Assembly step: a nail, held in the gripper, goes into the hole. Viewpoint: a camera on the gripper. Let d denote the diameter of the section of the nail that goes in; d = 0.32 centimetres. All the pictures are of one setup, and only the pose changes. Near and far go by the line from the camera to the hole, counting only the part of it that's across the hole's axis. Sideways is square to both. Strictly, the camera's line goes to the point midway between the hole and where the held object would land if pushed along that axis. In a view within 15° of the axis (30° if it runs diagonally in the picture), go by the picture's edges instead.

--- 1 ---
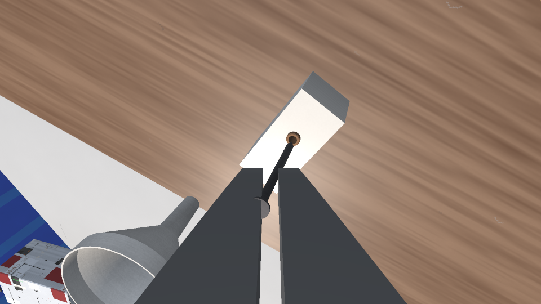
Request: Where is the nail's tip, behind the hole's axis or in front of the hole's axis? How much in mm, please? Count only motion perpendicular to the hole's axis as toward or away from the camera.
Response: Behind, 1 mm
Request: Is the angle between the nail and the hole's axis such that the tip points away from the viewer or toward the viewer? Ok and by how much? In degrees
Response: Away, 7°
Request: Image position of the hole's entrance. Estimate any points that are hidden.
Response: (292, 139)

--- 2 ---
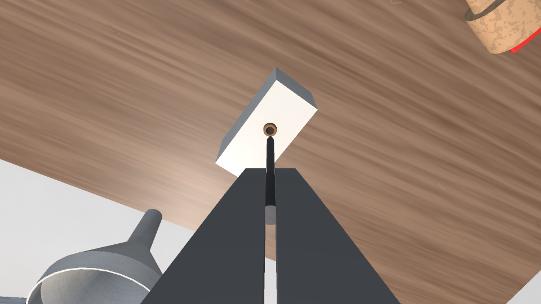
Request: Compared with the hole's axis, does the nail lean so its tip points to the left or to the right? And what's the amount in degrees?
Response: 0°
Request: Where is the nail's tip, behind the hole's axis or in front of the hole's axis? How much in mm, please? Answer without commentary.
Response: 0 mm
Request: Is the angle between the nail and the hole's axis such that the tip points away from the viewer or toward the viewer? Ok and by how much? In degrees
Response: 0°
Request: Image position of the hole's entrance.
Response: (270, 130)

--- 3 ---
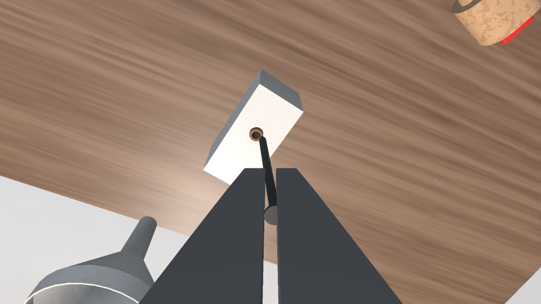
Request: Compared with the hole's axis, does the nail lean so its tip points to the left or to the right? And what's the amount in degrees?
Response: Left, 5°
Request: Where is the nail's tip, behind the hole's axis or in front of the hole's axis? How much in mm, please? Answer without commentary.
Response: In front, 1 mm
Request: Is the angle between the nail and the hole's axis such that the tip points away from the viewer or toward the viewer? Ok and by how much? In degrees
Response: Away, 1°
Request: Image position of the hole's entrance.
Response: (256, 135)

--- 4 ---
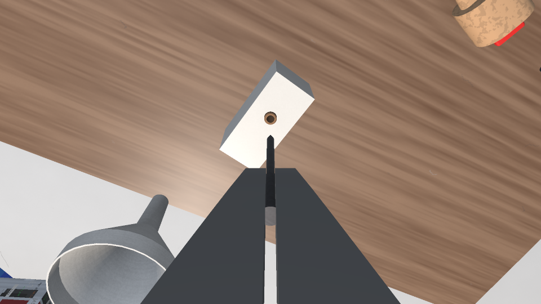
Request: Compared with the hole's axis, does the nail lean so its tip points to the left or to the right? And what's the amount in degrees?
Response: 0°
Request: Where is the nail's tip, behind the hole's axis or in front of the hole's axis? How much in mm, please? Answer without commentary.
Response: 0 mm
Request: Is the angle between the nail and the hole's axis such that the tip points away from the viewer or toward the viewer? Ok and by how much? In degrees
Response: 0°
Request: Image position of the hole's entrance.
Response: (270, 119)

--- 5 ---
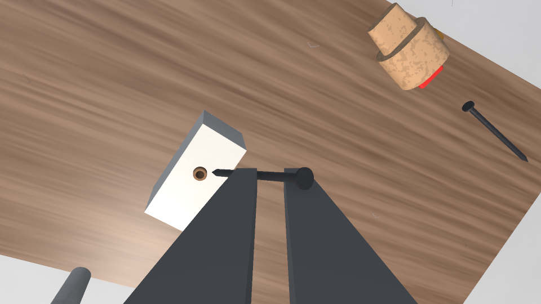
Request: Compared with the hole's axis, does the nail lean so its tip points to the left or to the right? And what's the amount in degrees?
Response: Left, 26°
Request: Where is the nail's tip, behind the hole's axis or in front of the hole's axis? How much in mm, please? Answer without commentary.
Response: In front, 4 mm
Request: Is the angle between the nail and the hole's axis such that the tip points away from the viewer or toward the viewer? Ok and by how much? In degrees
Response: Away, 21°
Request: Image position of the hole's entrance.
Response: (200, 174)

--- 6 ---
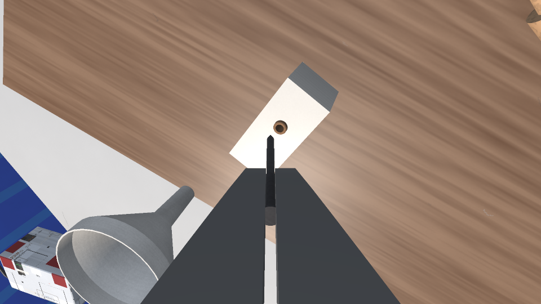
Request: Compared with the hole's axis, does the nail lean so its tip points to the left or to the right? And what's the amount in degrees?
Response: Left, 17°
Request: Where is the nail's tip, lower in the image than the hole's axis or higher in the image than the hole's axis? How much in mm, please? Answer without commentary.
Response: Lower, 2 mm
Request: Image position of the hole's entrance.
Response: (279, 128)

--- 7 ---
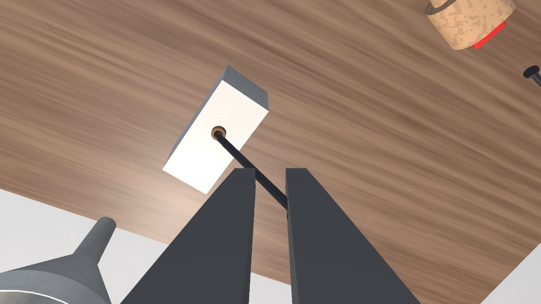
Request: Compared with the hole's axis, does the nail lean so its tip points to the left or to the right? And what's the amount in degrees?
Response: Left, 30°
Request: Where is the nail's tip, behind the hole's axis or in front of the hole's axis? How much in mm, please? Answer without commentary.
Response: 0 mm
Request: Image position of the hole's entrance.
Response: (218, 134)

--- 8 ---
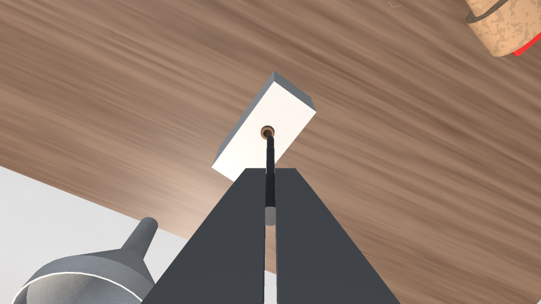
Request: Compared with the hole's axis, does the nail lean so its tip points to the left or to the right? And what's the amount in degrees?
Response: Left, 1°
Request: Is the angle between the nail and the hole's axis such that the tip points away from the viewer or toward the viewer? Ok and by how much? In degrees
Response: Toward, 4°
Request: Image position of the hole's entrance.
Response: (267, 133)
